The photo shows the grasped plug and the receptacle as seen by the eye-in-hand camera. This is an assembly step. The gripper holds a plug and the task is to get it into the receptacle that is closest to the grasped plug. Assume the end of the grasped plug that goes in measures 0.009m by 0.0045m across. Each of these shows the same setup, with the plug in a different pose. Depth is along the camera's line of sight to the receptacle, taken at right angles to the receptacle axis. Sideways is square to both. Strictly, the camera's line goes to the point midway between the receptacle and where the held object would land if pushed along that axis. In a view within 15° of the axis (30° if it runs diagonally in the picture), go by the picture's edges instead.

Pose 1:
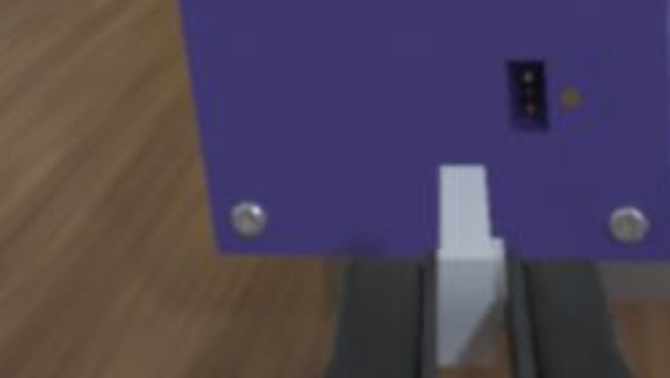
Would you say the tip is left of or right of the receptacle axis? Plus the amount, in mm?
1.7 mm left
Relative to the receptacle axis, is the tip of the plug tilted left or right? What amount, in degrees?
10° left
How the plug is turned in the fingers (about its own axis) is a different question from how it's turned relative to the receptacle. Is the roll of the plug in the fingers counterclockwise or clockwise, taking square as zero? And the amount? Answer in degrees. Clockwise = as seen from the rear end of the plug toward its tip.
0°
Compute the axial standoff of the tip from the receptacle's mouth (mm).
26.0

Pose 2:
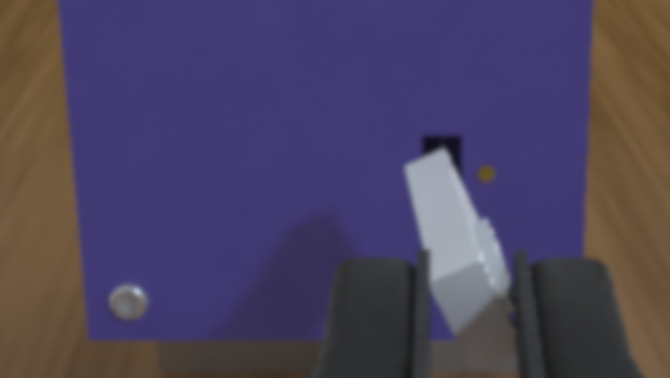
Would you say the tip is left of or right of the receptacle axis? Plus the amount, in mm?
0.1 mm left
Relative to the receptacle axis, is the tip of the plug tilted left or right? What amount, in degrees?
7° left
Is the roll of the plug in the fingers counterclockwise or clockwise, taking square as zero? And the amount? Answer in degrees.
23° counterclockwise
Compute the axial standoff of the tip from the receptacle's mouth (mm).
17.7

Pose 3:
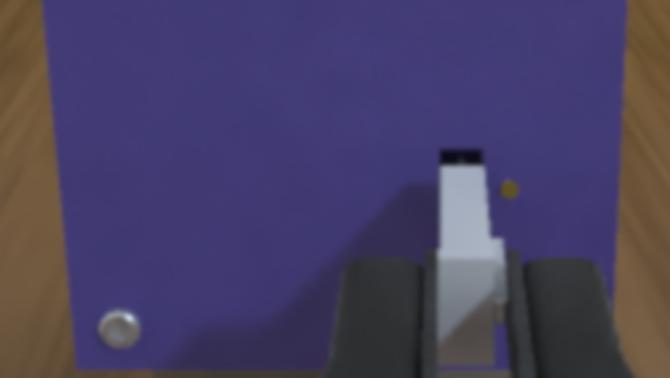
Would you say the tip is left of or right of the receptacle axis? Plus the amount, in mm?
0.0 mm
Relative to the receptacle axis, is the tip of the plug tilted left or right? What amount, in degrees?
0°
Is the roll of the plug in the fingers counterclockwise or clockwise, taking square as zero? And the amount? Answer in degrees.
0°
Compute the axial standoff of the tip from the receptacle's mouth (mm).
4.5

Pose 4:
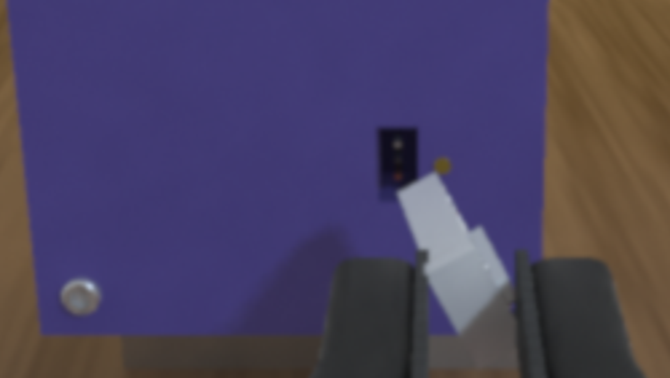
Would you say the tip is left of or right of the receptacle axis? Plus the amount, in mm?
4.4 mm right
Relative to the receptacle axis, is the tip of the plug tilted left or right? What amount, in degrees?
9° left
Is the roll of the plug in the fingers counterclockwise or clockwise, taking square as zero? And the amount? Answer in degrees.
27° counterclockwise
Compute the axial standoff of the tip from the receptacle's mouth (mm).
15.8

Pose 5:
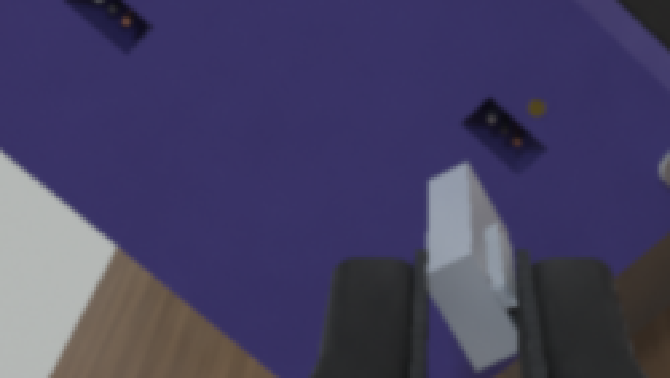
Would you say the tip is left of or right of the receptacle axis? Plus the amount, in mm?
3.4 mm left
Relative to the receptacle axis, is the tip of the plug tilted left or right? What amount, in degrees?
3° left
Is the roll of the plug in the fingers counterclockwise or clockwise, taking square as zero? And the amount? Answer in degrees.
28° counterclockwise
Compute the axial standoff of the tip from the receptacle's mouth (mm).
14.2

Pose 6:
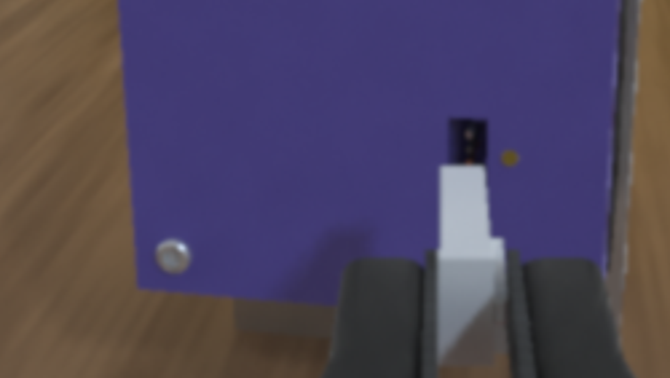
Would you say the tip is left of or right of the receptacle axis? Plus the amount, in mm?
1.5 mm right
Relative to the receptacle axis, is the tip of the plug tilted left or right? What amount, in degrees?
9° left
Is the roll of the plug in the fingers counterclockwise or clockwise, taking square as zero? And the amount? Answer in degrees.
0°
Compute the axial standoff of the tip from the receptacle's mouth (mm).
22.8

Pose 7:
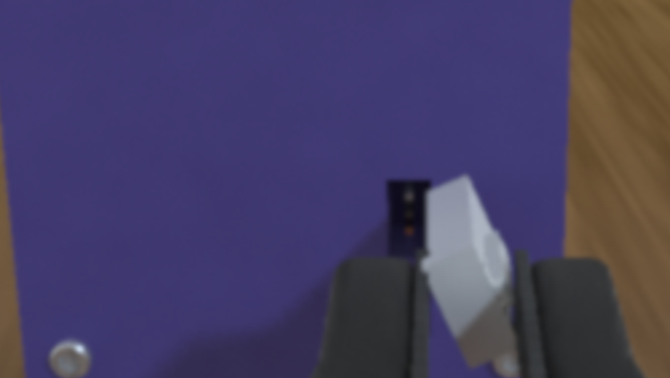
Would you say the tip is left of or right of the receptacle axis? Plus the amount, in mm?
5.9 mm right
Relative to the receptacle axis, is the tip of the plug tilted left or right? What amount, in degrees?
0°
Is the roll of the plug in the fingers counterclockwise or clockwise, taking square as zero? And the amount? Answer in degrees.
24° counterclockwise
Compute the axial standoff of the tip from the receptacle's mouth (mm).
4.7

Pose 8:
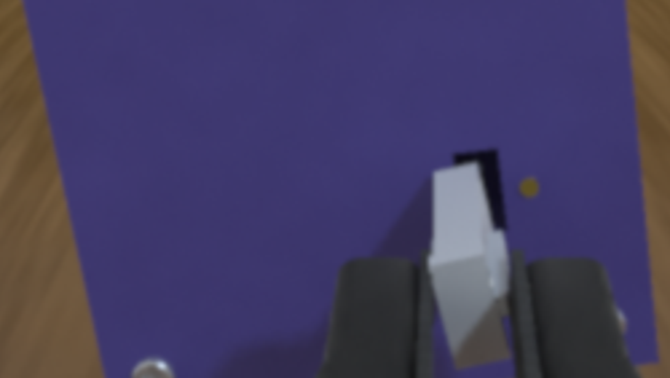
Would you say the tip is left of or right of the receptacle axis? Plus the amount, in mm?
1.6 mm left
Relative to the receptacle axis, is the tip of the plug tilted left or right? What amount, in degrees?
0°
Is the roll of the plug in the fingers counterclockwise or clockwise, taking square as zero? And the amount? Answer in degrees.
13° counterclockwise
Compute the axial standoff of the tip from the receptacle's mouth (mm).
0.8
